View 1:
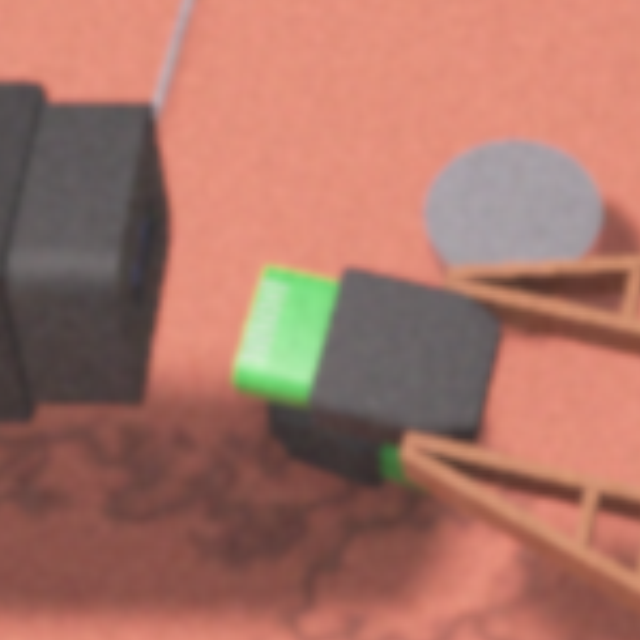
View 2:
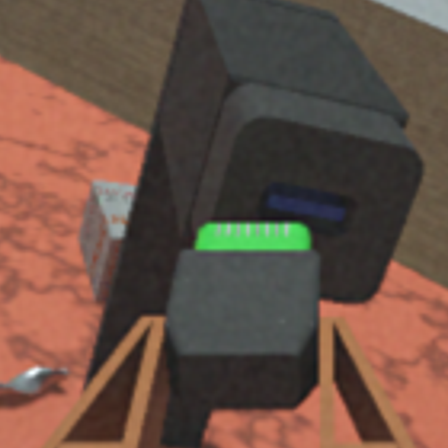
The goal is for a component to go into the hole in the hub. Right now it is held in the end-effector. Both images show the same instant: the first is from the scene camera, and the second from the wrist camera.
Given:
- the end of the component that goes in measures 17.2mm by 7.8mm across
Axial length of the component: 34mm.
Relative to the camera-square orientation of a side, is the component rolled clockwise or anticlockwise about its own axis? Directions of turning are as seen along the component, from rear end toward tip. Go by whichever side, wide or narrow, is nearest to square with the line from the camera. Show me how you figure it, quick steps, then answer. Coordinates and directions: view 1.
Across its tip, its midline runs from (234, 387) to (268, 268)
Square to the camera, that would run from (236, 390) to (266, 265)
So it's rolled about 17° clockwise
Answer: clockwise
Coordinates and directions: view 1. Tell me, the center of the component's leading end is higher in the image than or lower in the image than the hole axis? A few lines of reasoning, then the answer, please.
Tip at (251, 327), hole at (144, 254)
Gap along the axis ≈ 17.1 mm
Pushed straight in, it lands at (131, 325)
Its miss has a component of 71.8 px toward the bottom of the picture
Scale that way ≈ 7.32 px/mm
Offset = 71.8 / 7.32 = 9.8 mm
Answer: lower
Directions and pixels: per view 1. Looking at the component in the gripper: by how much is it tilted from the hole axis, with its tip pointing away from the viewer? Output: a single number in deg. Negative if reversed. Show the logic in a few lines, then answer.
If it were straight, the component would be seen about 82° from end-on
It's seen about 80° from end-on
Its rear end leans 82 - 80 = 2° toward the viewer, so its tip points away from the viewer
Answer: +2
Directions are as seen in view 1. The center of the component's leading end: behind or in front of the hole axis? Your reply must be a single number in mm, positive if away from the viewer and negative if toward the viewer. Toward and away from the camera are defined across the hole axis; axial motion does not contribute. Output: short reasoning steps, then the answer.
View 1: tip at (251, 327), hole at (144, 254)
View 2: tip at (254, 244), hole at (307, 210)
Let g be the gap along the axis, d the offset away from view 1's camera, and s the offset downward in view 1
s ≈ 9.8 mm
In view 1 it looks 15.4 mm out along the axis: 0.98 g + 0.18 d = 15.4
In view 2 it looks 1.7 mm out along the axis: 0.49 g + 0.87 d - 0.01 s = 1.7
Solving: g = 17.1 mm, d = -7.6 mm
Answer: -7.6
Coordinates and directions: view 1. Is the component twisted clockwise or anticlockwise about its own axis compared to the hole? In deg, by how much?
18° anticlockwise
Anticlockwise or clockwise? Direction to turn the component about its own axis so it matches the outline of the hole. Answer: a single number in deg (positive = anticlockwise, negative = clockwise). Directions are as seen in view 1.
-18
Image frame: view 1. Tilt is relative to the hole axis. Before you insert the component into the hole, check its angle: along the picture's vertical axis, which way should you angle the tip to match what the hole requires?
Down
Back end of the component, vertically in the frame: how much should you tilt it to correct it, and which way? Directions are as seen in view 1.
12°, up
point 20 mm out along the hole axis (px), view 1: (281, 255)
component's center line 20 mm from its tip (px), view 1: (389, 359)
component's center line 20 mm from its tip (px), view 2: (246, 318)
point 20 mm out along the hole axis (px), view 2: (332, 267)
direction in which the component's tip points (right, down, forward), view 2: [0.00, -0.49, 0.87]
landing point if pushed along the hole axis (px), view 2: (239, 196)
